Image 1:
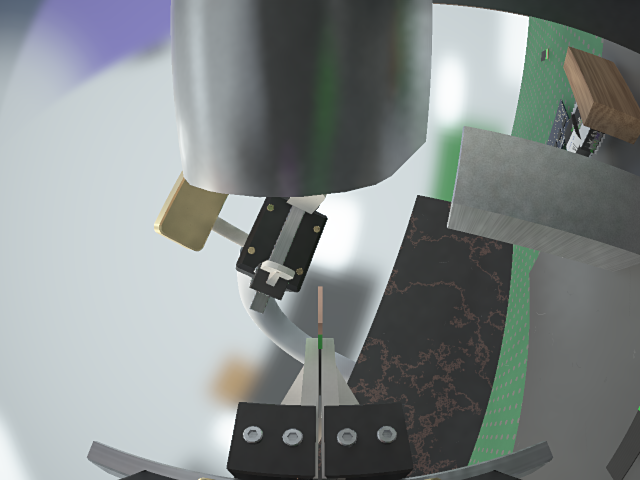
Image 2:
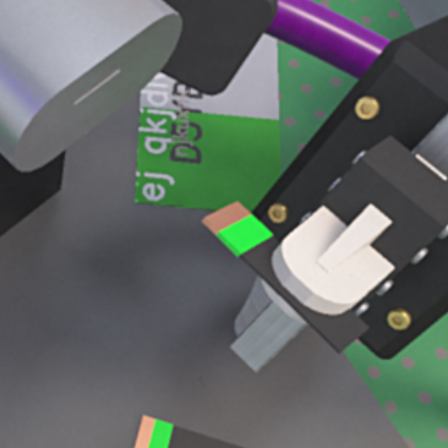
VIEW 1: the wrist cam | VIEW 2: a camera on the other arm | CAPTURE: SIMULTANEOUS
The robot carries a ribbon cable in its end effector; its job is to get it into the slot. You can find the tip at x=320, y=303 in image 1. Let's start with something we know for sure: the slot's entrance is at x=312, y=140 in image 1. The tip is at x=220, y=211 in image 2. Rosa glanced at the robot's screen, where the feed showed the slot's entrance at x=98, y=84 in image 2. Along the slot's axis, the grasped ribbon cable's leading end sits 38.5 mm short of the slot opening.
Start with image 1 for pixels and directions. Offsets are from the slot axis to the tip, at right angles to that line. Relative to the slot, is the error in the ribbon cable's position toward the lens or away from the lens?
Away from the lens
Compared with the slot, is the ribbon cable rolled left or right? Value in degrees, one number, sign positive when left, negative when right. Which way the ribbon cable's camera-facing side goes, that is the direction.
-27
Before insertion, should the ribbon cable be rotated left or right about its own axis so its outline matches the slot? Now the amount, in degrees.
27 degrees left
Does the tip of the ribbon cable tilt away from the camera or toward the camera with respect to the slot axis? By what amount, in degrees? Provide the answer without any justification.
3 degrees toward
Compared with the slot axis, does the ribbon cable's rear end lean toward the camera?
No
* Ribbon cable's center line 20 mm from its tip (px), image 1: x=320, y=352
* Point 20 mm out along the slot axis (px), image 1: x=313, y=241
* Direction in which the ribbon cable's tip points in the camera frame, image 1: [0.00, -0.84, -0.54]
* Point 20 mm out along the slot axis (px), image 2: x=164, y=143
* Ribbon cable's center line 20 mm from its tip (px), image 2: x=293, y=281
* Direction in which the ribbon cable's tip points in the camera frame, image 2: [-0.62, -0.71, 0.33]
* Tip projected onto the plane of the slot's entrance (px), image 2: x=88, y=91
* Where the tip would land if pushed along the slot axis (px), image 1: x=320, y=137
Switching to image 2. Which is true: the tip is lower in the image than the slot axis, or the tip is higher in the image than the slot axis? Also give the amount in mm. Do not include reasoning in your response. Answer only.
2.5 mm lower
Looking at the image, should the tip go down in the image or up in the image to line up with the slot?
Up
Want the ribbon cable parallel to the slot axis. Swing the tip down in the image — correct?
Yes
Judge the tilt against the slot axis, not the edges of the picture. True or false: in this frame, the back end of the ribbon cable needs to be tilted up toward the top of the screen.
True
